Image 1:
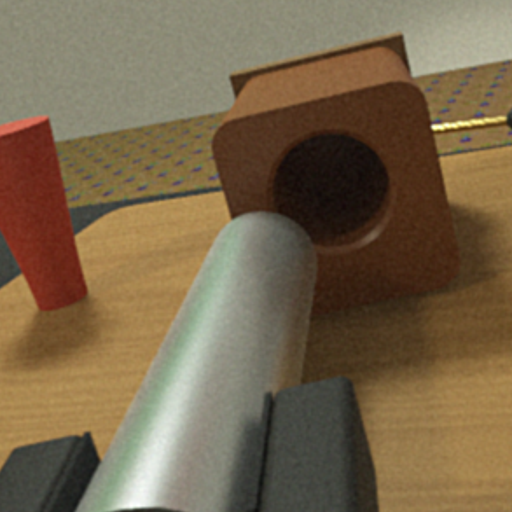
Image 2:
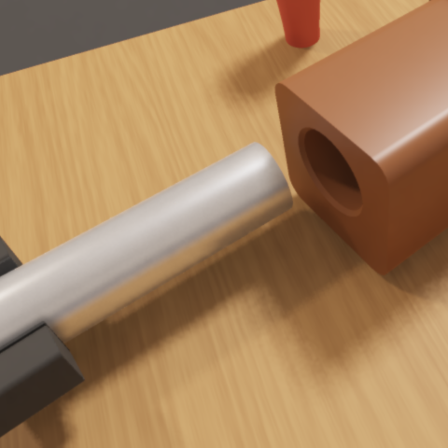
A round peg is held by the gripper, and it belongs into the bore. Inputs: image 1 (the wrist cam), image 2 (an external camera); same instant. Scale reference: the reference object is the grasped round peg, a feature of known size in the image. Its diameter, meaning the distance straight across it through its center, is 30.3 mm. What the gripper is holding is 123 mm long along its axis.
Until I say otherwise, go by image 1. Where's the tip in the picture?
(263, 262)

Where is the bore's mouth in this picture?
(331, 192)

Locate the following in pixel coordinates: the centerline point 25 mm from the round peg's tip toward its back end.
(252, 299)

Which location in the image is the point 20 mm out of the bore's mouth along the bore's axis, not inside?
(331, 214)

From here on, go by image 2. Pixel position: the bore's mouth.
(329, 172)

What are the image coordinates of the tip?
(271, 175)

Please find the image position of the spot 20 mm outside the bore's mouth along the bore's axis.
(285, 200)

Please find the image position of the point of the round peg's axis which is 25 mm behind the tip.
(216, 206)

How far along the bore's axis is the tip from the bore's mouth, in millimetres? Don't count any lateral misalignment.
12.2 mm

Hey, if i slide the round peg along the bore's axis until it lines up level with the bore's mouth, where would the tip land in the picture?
(296, 160)

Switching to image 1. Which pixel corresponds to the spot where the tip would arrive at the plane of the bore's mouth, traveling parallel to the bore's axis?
(267, 247)

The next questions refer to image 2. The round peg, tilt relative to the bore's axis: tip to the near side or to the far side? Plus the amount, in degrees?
1° to the near side

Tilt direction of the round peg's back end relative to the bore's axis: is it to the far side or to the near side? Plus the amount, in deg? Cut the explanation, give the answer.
1° to the far side

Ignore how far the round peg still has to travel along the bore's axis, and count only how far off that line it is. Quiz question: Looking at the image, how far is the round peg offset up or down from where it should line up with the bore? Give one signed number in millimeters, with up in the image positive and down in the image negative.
+10.7 mm

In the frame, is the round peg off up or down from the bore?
up

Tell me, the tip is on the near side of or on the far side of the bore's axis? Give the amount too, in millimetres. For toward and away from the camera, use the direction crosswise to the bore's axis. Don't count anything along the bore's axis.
23.1 mm to the far side

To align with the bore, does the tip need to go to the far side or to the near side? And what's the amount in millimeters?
23.1 mm to the near side

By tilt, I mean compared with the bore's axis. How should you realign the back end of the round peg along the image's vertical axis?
Tilt it down

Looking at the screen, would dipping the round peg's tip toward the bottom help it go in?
No
